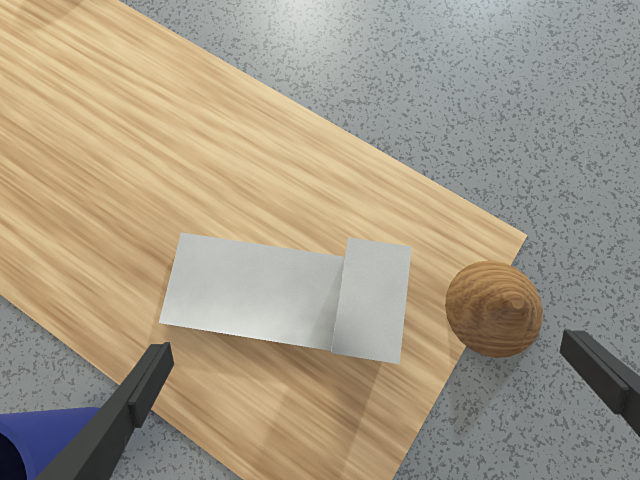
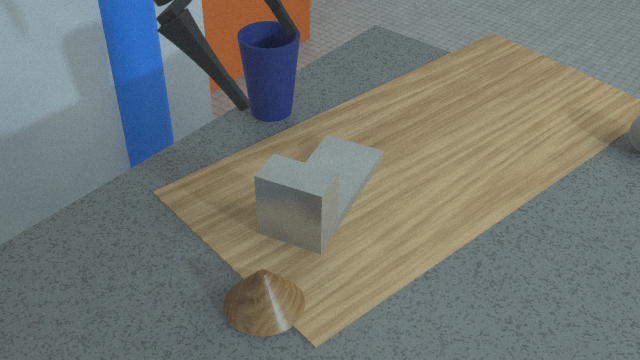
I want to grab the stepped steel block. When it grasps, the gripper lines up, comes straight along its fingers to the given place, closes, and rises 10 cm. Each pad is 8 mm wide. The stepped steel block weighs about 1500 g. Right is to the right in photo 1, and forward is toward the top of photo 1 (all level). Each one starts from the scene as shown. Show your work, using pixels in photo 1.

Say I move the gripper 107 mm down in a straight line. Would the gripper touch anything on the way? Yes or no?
Path of the gripper's tip: [365, 346] to [348, 344]
Height above the table: 147 mm to 40 mm
Nothing is in the way.
Answer: No

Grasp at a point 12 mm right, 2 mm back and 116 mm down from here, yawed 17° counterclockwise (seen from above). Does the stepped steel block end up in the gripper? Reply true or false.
Open fingertips: [276, 379] and [461, 316]
Their height above the table: 32 mm
Way in: clear.
The fingers overlap it by 23 mm from their tips.
They meet a corner or a slope.
That's too steep for friction to hold.
Answer: false
